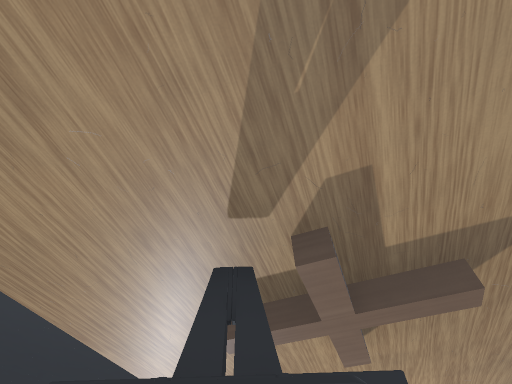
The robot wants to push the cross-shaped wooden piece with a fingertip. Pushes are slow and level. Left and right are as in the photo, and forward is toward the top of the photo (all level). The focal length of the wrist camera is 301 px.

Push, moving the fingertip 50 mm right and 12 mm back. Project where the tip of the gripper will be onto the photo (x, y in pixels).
(339, 282)

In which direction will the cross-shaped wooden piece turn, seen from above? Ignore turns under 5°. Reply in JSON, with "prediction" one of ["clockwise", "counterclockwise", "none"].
{"prediction": "clockwise"}

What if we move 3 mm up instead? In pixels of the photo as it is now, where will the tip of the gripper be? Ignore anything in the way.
(233, 274)

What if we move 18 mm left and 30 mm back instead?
(200, 304)
